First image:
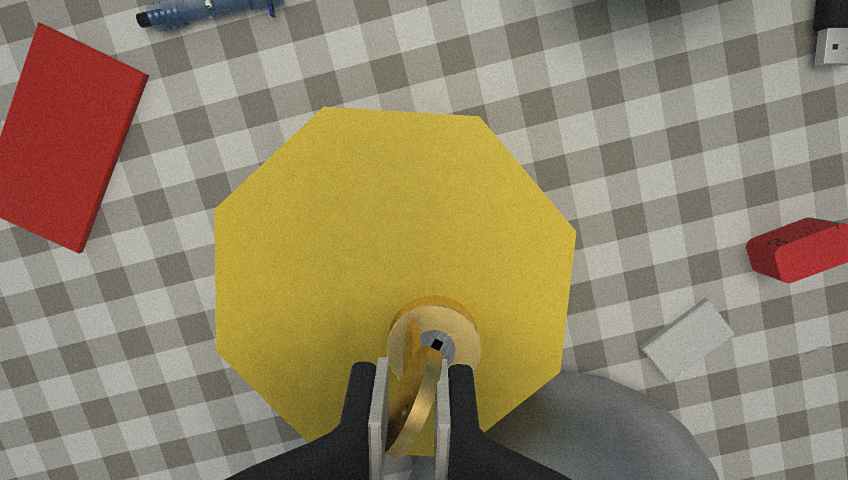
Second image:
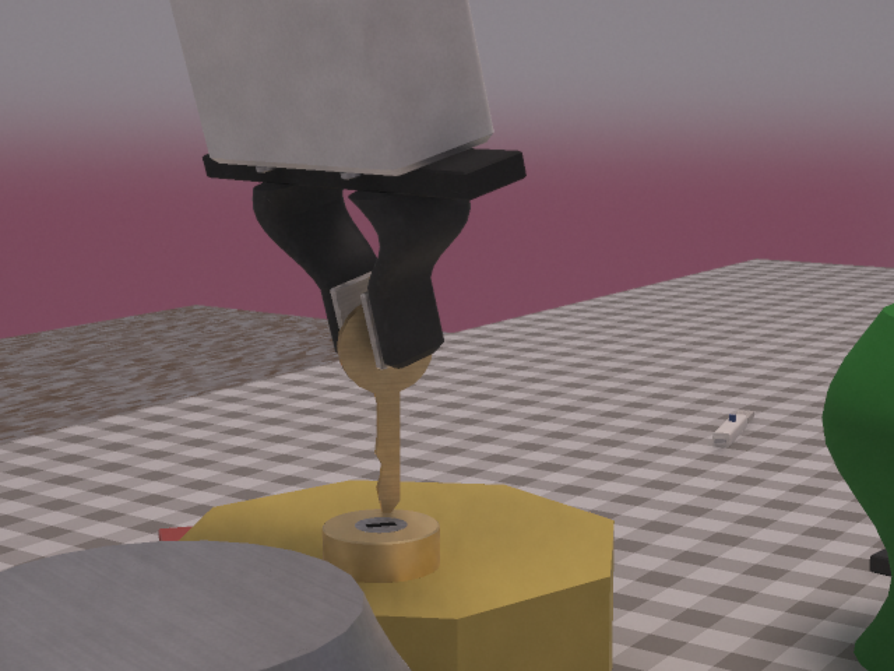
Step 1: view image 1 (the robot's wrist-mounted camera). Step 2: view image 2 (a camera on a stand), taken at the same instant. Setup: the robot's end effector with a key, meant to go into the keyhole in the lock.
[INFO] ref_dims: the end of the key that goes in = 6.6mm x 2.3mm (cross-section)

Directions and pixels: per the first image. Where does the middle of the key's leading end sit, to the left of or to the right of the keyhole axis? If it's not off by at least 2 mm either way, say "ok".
Left

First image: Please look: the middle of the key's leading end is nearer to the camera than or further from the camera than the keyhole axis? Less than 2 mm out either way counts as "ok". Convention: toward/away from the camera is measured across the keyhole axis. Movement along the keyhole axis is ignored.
Nearer

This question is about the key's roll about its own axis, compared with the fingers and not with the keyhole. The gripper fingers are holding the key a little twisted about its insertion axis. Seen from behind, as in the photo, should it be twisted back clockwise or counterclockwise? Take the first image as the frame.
Counterclockwise

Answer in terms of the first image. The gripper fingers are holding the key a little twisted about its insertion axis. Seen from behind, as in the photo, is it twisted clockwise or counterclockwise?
Clockwise
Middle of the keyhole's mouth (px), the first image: (434, 350)
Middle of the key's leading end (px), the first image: (410, 328)
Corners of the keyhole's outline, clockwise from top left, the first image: (435, 338), (443, 342), (433, 363), (424, 358)
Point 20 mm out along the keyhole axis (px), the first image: (435, 381)
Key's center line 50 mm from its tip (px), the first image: (411, 422)
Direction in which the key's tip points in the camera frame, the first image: [-0.03, -0.19, 0.98]
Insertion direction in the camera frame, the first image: [0.00, -0.17, 0.98]
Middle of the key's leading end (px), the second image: (386, 511)
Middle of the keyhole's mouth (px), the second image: (381, 525)
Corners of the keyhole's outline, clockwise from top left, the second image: (365, 524), (394, 522), (397, 525), (367, 527)
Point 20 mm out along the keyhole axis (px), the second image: (380, 443)
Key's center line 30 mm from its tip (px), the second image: (385, 392)
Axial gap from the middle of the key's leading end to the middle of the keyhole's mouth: 0.4 mm
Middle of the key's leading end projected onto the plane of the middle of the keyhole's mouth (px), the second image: (386, 513)
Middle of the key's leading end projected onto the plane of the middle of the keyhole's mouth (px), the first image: (410, 327)
